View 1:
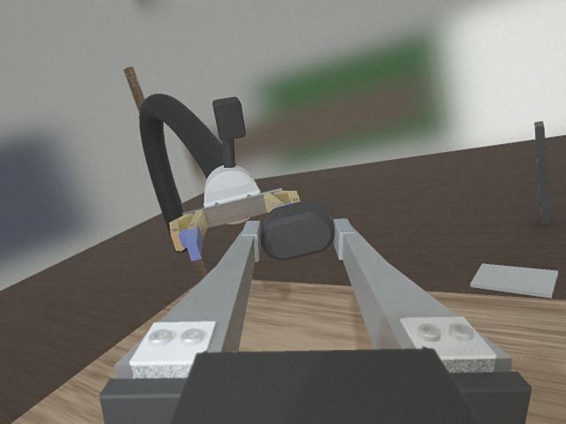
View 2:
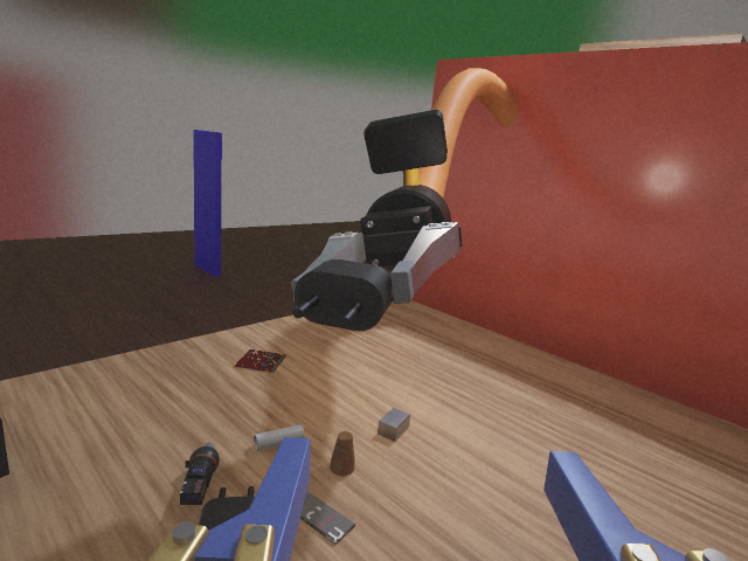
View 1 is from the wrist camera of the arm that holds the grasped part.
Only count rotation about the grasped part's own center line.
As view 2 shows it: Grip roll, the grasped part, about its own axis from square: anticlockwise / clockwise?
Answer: clockwise
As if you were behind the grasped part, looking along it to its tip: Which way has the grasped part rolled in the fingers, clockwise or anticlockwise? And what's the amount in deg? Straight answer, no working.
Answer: anticlockwise, 13.6°
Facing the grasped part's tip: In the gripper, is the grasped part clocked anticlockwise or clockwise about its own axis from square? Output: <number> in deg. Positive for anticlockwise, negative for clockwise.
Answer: -13.6
